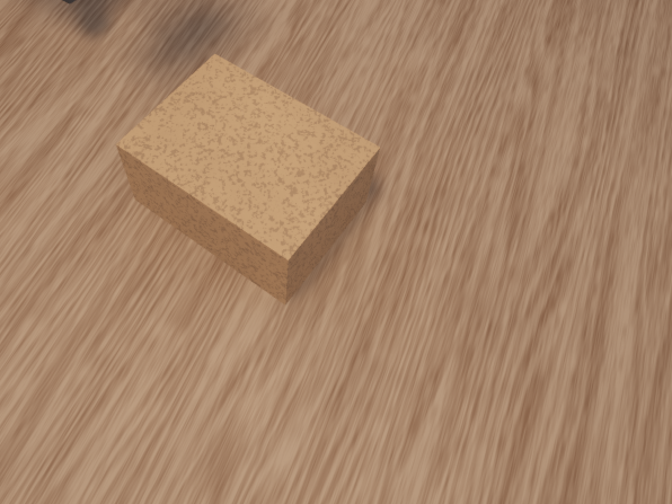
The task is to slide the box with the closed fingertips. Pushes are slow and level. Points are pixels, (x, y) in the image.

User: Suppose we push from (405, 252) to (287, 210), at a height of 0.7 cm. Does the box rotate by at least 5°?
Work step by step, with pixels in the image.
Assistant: In the image, it goes mostly left.
The center of mass is at (248, 175). Projected to the push's height, it's at (249, 194).
The push's line passes through the center of mass.
Pushing left, through the center of mass, slides it with almost no turn.
Answer: No
